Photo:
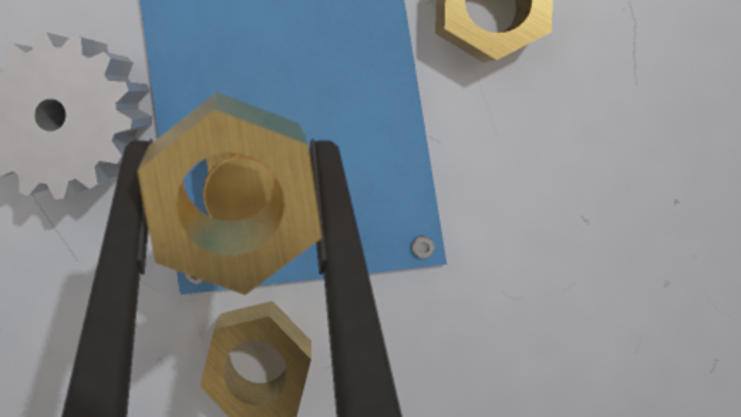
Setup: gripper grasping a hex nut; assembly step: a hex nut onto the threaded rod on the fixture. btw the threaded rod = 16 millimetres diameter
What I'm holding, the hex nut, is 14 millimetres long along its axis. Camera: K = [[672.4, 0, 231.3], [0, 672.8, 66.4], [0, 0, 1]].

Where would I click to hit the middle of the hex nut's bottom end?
(230, 175)
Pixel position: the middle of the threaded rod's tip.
(242, 195)
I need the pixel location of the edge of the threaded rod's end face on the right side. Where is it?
(279, 196)
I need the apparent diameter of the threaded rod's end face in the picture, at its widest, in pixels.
75 px
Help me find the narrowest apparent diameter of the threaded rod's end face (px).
73 px
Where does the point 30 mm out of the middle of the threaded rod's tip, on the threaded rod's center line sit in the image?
(221, 224)
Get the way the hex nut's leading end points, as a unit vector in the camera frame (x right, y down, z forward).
[0.00, -0.16, 0.99]
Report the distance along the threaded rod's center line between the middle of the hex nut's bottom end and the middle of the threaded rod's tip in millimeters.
Unclear when looking along the axis: about 6 to 21 mm. A look from the side would settle it.
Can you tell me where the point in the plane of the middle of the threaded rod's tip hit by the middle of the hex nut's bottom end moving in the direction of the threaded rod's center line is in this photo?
(240, 166)
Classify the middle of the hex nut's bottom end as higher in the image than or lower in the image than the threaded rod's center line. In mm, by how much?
higher, 6 mm
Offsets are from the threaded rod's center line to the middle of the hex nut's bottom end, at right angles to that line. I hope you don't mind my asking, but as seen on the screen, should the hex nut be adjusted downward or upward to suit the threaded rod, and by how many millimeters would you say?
Downward, 6 mm
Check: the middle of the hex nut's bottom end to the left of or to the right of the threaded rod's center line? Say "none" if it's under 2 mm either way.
none
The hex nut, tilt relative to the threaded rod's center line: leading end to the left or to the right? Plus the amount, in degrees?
left, 7°
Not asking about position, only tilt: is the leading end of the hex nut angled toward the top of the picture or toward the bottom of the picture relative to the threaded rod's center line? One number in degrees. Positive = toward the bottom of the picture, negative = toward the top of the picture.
-12
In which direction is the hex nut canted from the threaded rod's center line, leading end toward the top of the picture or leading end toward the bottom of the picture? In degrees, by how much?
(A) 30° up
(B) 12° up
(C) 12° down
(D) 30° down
B
